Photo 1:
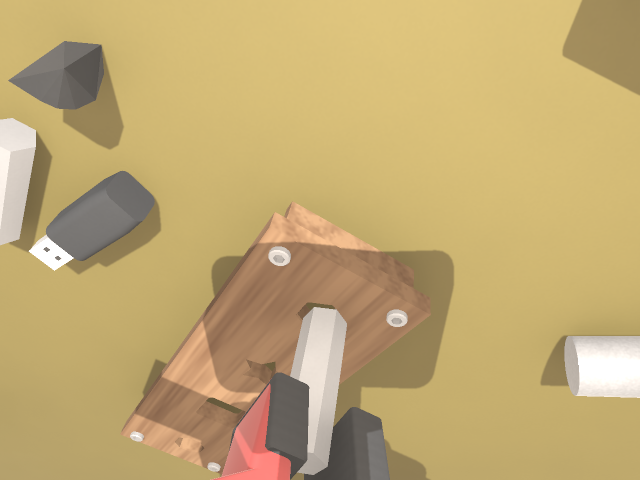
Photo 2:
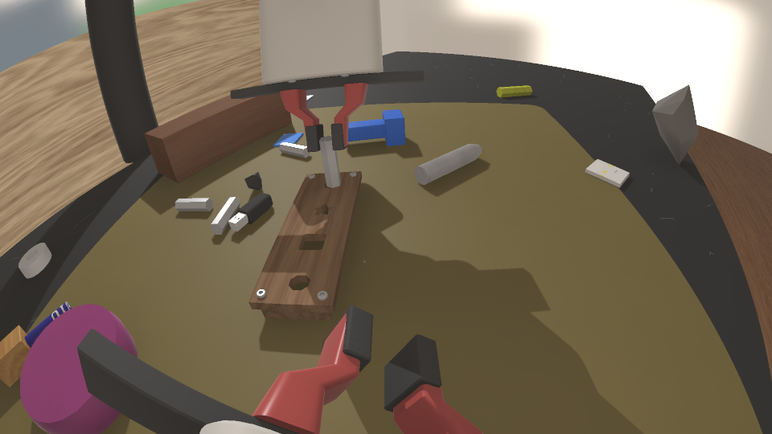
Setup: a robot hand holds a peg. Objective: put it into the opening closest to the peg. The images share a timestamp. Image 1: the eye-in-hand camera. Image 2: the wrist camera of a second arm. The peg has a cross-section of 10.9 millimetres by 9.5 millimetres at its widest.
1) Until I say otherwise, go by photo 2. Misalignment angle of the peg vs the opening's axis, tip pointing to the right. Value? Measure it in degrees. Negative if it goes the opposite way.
0
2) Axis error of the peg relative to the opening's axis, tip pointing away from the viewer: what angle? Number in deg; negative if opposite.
0
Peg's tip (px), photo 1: (325, 320)
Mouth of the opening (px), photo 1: (320, 317)
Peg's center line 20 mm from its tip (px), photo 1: (312, 393)
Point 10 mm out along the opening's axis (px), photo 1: (313, 351)
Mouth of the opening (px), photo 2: (332, 184)
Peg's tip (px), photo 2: (333, 184)
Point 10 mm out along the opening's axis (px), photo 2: (329, 172)
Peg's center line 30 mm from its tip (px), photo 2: (327, 145)
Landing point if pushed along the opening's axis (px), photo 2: (334, 184)
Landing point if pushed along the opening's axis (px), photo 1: (325, 320)
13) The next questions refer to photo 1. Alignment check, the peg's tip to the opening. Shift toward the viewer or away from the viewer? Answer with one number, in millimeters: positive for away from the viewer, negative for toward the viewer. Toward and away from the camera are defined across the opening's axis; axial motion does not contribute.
-0.5
